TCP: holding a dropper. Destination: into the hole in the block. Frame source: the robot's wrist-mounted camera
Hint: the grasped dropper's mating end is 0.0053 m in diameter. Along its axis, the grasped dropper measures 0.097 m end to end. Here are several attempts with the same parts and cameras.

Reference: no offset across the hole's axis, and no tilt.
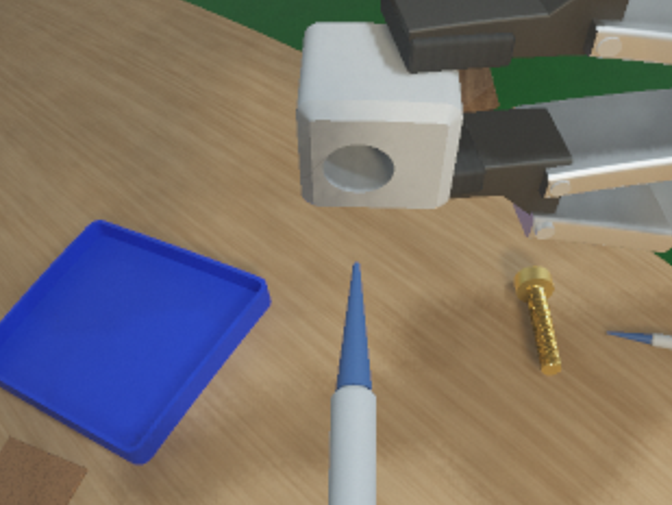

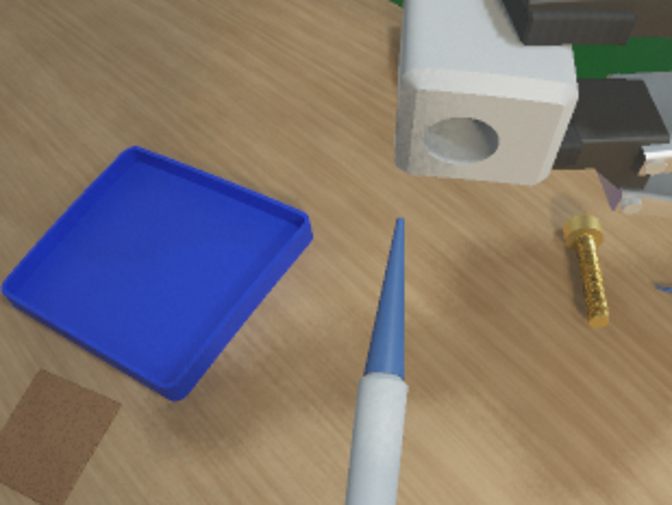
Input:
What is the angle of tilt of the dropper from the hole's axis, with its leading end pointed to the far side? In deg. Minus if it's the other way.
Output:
-8.3
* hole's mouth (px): [461, 141]

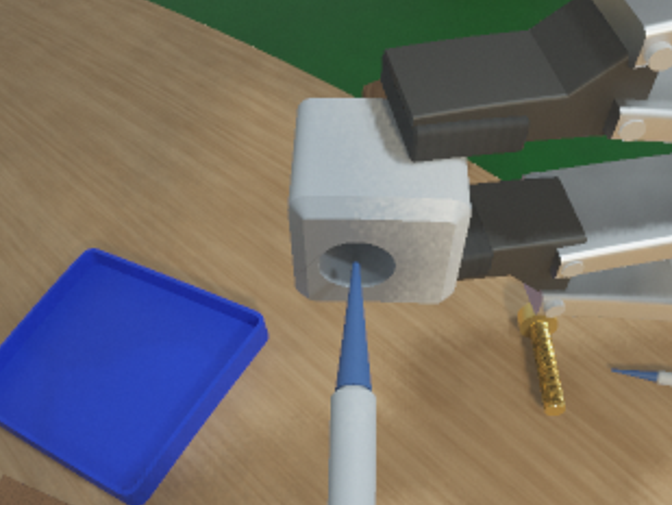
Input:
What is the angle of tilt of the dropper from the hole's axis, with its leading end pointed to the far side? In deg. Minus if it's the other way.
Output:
0.0
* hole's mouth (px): [356, 266]

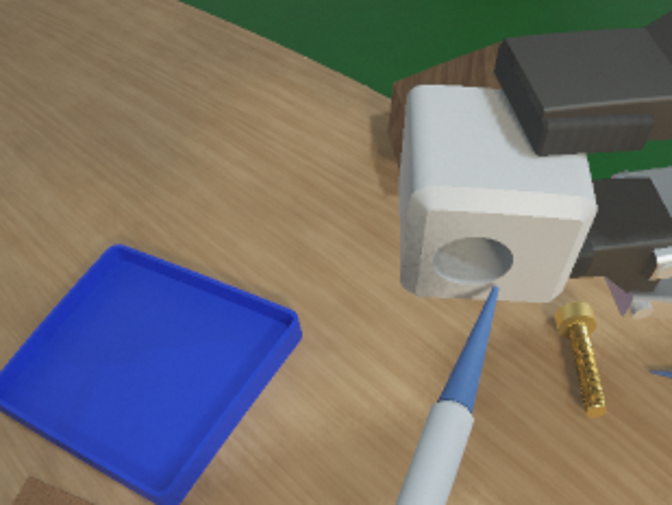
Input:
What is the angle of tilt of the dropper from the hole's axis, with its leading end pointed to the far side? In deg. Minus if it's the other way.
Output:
4.2
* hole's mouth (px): [473, 261]

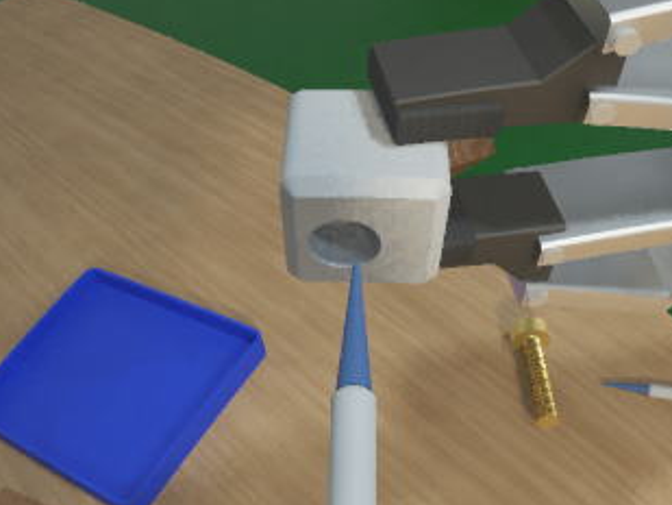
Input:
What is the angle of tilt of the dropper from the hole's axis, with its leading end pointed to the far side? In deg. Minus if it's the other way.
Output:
-2.8
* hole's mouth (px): [344, 244]

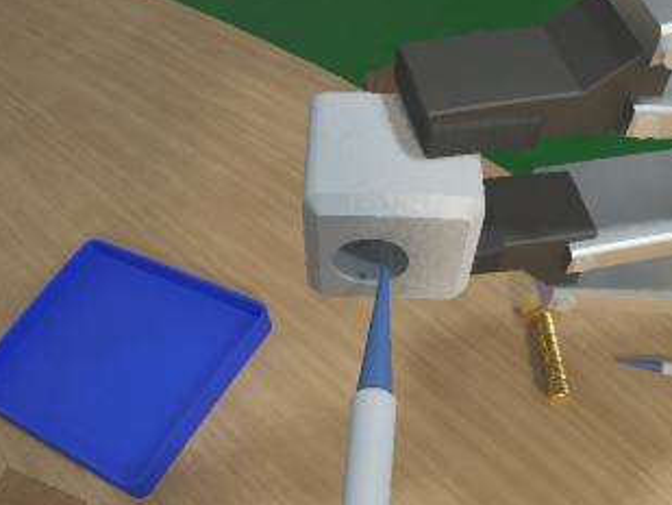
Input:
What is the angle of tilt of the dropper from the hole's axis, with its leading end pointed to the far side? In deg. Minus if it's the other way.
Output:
1.9
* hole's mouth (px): [370, 262]

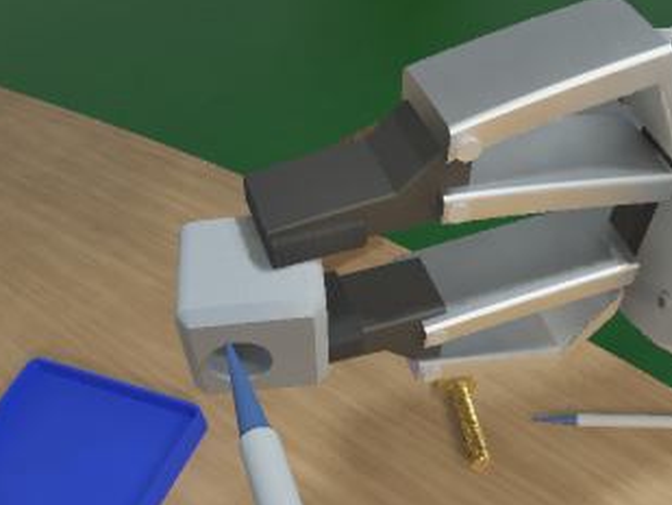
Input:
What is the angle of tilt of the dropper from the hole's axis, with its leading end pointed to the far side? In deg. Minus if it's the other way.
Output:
12.0
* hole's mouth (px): [240, 362]
